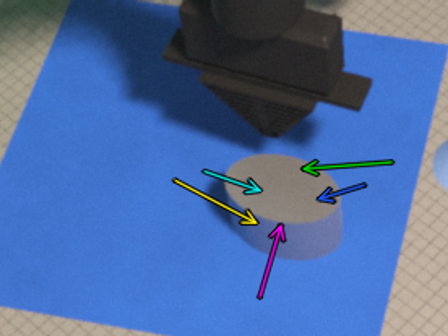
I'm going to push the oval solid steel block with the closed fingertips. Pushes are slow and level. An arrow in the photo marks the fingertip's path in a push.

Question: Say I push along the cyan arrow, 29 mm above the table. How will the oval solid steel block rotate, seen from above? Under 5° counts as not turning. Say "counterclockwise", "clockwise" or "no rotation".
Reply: no rotation

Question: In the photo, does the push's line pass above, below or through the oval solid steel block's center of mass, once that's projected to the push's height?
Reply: Through it

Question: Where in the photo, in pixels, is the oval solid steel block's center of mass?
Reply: [284, 207]

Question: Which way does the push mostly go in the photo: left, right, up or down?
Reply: right

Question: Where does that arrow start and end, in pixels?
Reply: From [204, 171] to [259, 190]
